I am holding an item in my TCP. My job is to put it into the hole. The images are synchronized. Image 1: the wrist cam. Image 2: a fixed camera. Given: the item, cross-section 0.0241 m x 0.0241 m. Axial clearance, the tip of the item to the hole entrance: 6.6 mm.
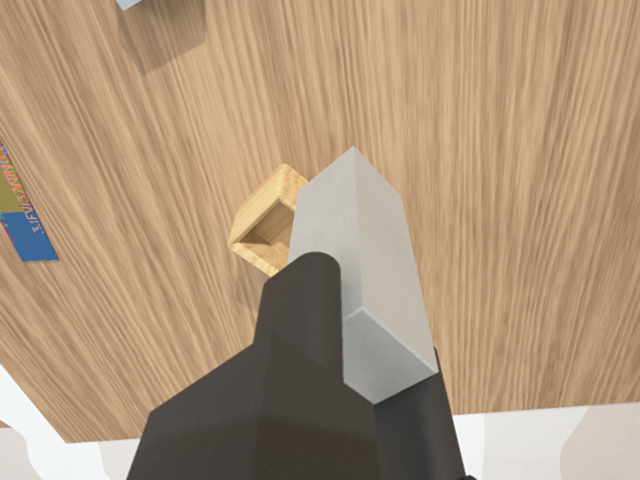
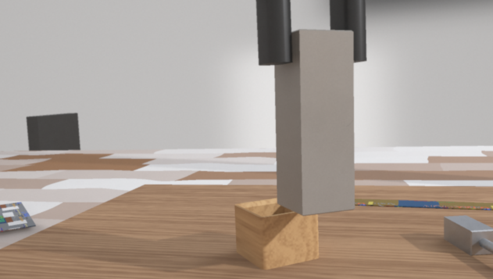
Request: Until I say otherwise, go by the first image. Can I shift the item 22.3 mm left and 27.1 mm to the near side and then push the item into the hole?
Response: No. That move goes the wrong way. Roll the item 4° counterclockwise, as seen from its rear end. Move the item 22.3 mm left and 27.1 mm to the far side. Then slide it straight in.
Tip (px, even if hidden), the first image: (349, 192)
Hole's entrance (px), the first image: (283, 244)
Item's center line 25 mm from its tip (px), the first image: (350, 235)
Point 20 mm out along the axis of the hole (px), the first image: (278, 278)
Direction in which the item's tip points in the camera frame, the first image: [0.04, -0.57, 0.82]
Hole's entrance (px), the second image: (274, 206)
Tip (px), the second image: (314, 207)
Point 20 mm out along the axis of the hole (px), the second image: (273, 166)
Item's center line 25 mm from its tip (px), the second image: (313, 148)
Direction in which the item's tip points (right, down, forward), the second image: [0.03, 1.00, 0.08]
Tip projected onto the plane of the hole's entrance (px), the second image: (315, 222)
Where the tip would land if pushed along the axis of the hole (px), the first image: (348, 183)
